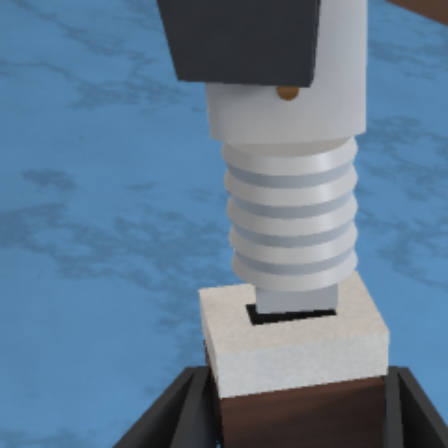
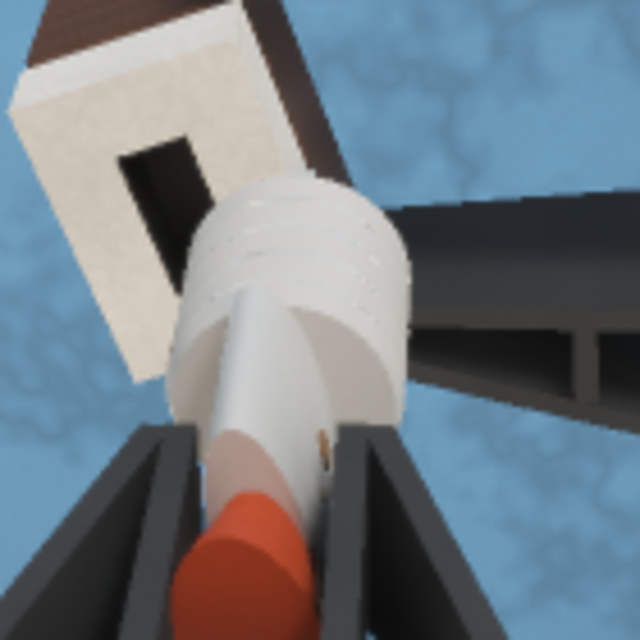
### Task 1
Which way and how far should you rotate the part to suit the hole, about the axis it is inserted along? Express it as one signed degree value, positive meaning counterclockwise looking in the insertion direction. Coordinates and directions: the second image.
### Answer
+8°
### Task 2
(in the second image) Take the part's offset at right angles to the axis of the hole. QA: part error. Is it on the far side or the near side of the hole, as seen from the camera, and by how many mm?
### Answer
Near side, 3.7 mm
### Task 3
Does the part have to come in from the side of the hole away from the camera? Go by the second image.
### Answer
No
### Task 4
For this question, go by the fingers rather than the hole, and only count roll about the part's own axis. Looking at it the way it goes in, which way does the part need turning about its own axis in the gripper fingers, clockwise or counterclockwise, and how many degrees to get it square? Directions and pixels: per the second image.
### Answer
11° clockwise
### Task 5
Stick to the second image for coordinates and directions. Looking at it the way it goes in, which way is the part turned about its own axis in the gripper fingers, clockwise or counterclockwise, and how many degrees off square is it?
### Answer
11° counterclockwise
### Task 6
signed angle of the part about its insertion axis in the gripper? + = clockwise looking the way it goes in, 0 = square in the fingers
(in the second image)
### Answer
-11°
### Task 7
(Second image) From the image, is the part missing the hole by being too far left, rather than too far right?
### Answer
No
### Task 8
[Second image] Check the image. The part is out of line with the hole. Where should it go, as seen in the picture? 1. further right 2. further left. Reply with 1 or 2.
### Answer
2
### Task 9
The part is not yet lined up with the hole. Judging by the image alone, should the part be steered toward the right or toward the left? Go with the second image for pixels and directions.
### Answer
Toward the left
